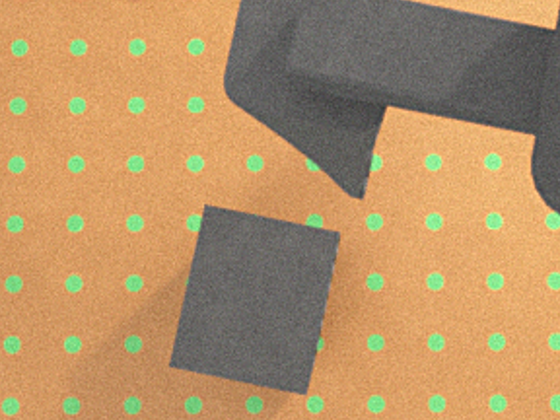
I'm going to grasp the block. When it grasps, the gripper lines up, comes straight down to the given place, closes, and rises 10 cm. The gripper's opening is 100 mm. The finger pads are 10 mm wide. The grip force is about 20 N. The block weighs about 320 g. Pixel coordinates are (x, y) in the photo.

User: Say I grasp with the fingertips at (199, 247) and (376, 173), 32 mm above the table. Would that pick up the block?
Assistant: No
